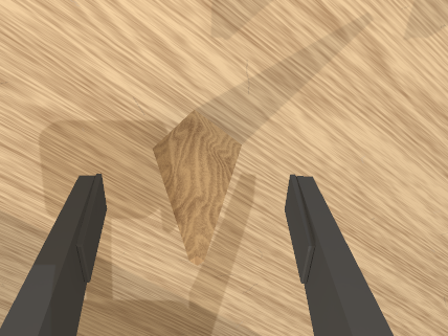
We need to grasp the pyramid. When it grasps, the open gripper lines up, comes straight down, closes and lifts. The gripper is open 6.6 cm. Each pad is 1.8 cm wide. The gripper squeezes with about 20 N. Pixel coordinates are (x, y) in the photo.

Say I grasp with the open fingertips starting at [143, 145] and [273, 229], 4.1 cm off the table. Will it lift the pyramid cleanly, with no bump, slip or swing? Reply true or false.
true
